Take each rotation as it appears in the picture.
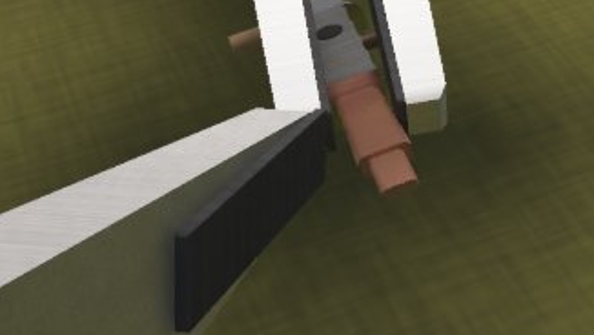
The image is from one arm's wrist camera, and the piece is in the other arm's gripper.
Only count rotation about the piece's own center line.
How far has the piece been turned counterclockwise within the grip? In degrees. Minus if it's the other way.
9
